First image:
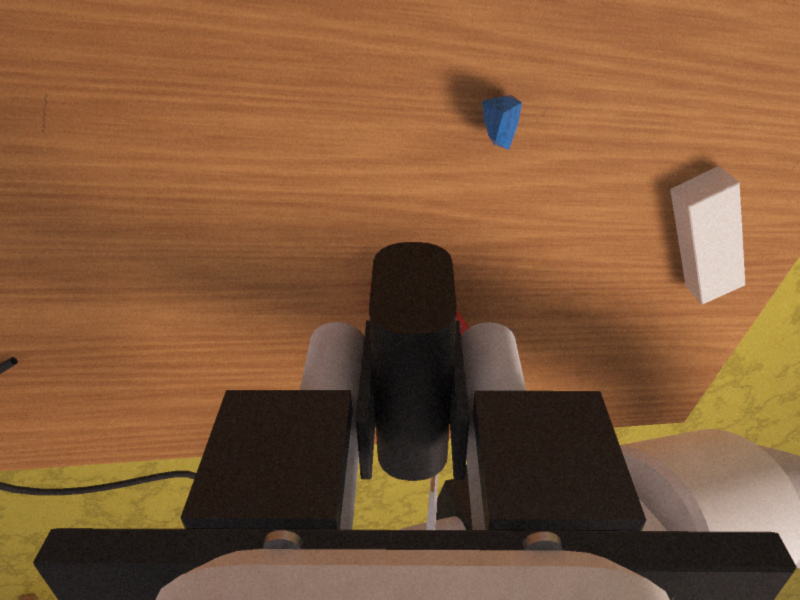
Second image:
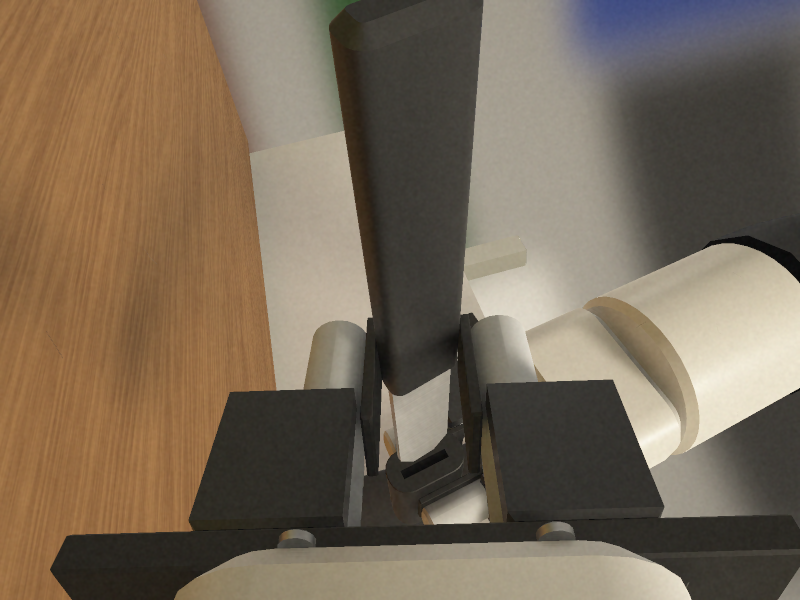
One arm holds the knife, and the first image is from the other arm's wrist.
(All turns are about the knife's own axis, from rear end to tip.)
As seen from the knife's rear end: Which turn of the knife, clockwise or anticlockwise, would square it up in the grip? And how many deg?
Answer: clockwise, 31°

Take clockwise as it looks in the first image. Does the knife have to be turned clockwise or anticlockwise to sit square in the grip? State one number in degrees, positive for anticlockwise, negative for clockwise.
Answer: +31

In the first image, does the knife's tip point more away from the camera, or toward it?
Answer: toward
